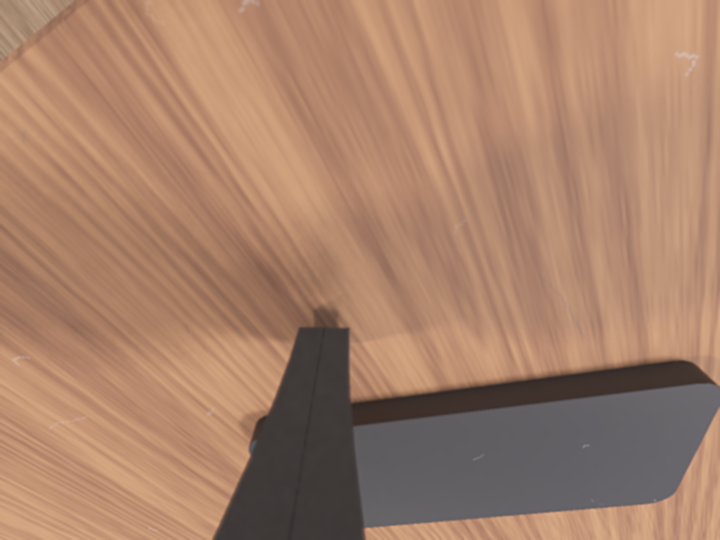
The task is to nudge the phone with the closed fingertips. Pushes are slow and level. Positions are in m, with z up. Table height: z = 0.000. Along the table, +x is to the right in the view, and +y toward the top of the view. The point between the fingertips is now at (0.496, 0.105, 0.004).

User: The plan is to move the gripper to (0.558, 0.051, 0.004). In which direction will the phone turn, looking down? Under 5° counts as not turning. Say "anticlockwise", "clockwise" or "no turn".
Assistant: clockwise

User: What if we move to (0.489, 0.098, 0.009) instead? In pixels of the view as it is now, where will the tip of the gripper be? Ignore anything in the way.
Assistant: (301, 368)

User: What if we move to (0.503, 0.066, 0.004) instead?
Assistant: (352, 423)
